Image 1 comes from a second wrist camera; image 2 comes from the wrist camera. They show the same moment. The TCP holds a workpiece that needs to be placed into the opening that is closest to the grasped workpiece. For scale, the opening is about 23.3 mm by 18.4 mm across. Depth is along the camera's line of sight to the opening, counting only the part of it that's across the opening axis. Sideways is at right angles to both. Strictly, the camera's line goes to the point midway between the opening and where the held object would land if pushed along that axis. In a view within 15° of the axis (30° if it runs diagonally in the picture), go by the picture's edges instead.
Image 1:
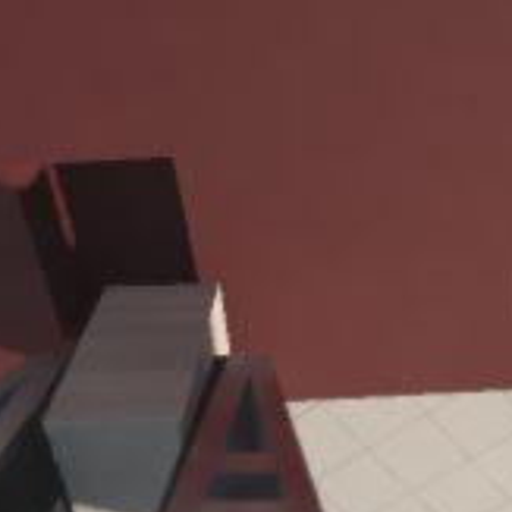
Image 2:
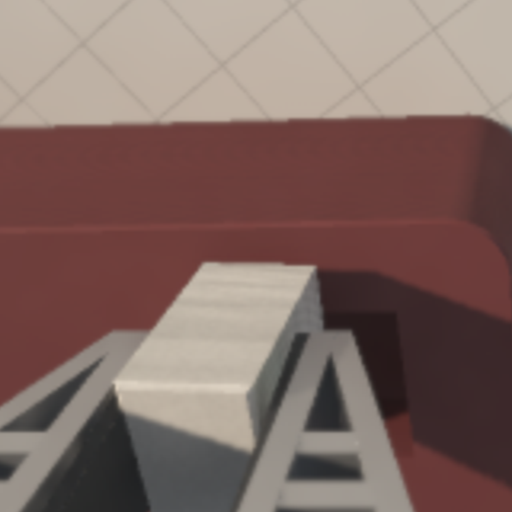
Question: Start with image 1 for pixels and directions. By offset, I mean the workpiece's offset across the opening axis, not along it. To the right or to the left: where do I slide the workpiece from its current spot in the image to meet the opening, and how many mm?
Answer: To the left, 10.8 mm
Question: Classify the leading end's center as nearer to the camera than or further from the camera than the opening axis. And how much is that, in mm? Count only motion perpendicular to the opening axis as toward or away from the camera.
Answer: 6.8 mm further
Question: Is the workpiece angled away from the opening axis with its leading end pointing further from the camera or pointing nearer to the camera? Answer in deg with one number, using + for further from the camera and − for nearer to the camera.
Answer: -1
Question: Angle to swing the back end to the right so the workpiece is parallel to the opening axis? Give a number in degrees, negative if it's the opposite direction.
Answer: -1
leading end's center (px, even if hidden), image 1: (176, 345)
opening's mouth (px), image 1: (115, 253)
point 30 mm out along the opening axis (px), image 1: (29, 409)
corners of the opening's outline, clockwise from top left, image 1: (7, 165), (172, 156), (209, 331), (63, 339)
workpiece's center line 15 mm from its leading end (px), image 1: (151, 424)
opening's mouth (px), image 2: (336, 389)
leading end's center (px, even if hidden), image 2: (271, 328)
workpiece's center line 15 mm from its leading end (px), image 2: (232, 400)
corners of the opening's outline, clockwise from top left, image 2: (249, 313), (396, 311), (414, 457), (282, 458)
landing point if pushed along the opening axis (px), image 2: (278, 314)
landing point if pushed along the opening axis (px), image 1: (181, 331)
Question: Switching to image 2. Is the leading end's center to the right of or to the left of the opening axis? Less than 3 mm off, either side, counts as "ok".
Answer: left
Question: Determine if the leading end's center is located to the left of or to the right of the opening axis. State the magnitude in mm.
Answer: 10.2 mm left
